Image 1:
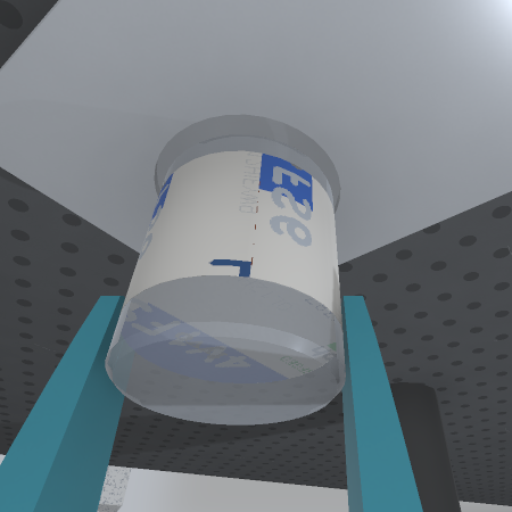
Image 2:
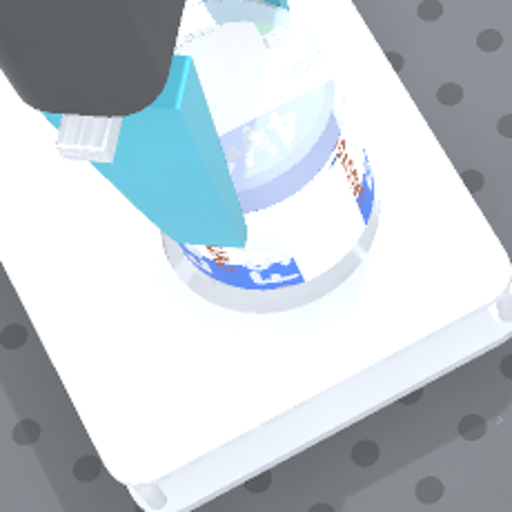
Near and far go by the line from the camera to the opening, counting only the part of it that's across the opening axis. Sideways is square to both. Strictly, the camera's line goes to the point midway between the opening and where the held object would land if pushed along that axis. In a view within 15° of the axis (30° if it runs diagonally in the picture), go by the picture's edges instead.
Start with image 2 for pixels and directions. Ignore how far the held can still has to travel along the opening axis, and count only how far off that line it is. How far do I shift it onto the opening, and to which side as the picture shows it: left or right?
2 mm to the left
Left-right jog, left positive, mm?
2 mm
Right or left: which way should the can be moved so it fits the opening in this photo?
left
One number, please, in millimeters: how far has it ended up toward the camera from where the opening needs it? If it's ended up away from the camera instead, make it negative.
+1 mm
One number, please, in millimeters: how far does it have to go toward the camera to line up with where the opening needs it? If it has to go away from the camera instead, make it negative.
-1 mm
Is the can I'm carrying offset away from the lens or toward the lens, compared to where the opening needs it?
It's offset toward the lens.
